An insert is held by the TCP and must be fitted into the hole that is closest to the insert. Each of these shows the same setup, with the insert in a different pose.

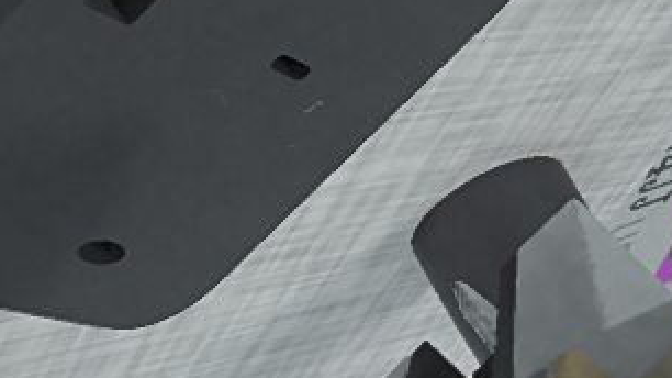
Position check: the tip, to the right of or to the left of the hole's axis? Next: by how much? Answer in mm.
0.0 mm
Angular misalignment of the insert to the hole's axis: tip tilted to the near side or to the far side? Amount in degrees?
0.0 degrees
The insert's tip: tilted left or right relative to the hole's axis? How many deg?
0.0 degrees
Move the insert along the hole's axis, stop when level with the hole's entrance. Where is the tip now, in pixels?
(291, 67)
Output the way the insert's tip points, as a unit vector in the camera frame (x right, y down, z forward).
[-0.62, -0.68, 0.39]

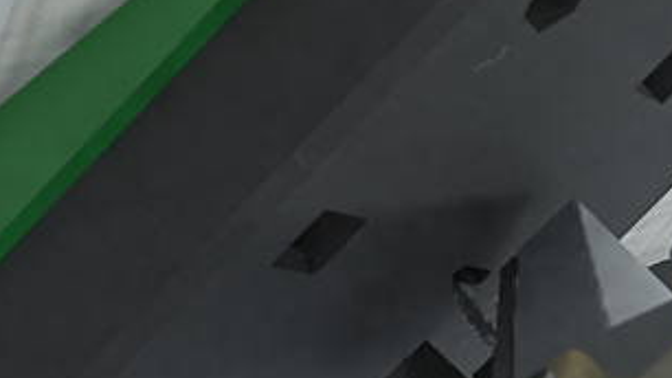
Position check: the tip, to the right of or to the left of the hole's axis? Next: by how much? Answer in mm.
left, 1.5 mm
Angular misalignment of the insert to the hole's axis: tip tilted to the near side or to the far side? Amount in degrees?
0.0 degrees
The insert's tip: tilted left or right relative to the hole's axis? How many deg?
0.0 degrees
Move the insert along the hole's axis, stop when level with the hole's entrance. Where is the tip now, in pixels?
(457, 283)
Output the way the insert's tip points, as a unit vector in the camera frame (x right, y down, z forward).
[-0.62, -0.69, 0.38]

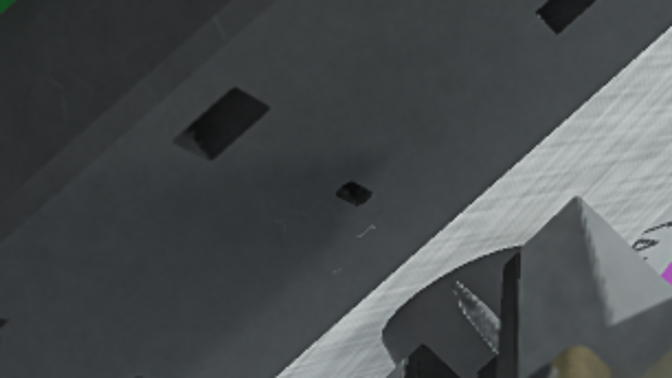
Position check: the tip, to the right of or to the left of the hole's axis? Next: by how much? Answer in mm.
right, 2.2 mm
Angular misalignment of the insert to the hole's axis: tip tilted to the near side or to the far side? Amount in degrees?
far side, 0.1 degrees
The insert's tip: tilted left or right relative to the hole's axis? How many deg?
left, 0.5 degrees
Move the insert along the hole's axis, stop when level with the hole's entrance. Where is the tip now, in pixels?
(385, 195)
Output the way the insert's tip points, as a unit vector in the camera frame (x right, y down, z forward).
[-0.64, -0.70, 0.33]

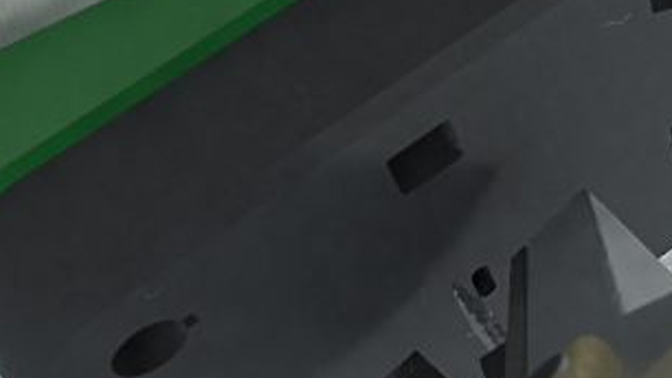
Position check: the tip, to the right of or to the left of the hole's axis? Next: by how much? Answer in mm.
left, 2.5 mm
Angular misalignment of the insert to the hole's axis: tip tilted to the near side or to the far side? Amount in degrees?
near side, 1.3 degrees
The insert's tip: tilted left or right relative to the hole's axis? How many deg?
left, 0.2 degrees
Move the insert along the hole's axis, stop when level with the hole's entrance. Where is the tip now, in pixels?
(441, 269)
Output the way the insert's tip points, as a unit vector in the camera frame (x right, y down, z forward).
[-0.62, -0.66, 0.42]

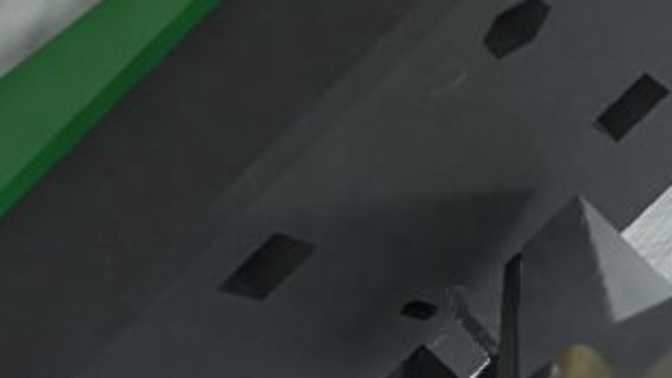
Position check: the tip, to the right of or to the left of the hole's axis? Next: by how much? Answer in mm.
right, 3.8 mm
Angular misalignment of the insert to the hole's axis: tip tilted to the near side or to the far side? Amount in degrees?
near side, 1.5 degrees
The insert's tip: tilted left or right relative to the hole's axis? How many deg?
left, 2.1 degrees
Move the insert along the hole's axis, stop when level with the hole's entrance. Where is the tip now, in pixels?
(453, 286)
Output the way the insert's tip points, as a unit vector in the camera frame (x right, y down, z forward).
[-0.65, -0.67, 0.36]

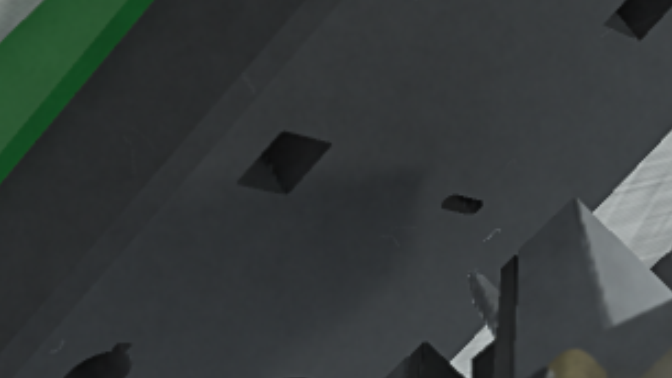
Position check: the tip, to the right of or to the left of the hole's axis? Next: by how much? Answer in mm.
left, 2.9 mm
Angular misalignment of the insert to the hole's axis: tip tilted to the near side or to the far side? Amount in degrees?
far side, 4.3 degrees
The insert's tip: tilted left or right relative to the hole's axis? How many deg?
right, 3.3 degrees
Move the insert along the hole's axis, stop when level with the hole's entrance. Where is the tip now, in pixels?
(429, 207)
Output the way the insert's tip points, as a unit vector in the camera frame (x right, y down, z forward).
[-0.50, -0.68, 0.53]

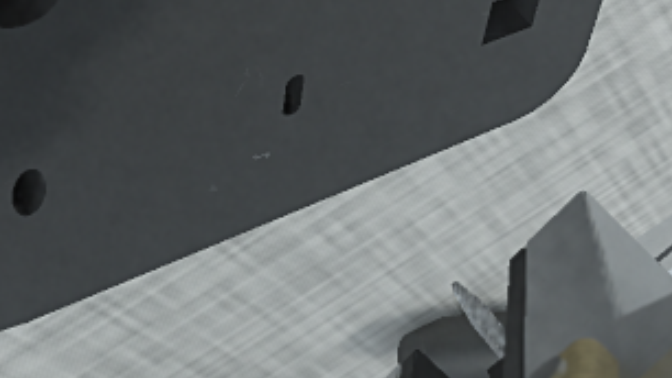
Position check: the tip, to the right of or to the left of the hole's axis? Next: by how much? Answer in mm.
right, 1.4 mm
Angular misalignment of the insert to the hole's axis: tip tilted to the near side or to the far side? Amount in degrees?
near side, 8.7 degrees
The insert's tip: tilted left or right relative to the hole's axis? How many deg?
left, 2.2 degrees
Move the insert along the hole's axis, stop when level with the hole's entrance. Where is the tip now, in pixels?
(295, 75)
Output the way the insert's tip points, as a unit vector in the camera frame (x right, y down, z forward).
[-0.65, -0.72, 0.25]

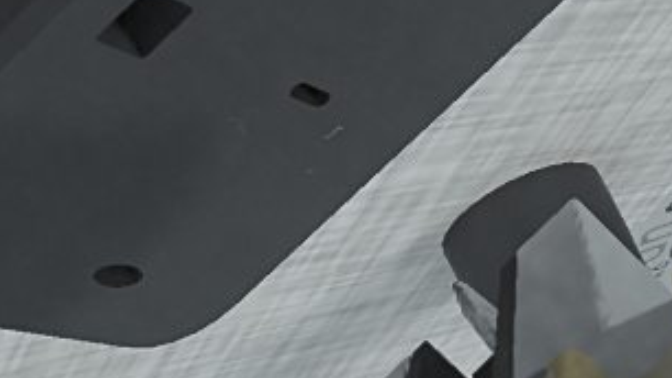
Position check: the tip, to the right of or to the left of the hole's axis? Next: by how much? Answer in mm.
right, 1.2 mm
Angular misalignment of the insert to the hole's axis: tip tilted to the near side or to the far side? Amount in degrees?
far side, 0.2 degrees
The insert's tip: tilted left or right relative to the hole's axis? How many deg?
left, 2.2 degrees
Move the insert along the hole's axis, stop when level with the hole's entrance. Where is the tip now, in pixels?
(322, 91)
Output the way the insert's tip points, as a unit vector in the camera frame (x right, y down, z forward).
[-0.62, -0.68, 0.39]
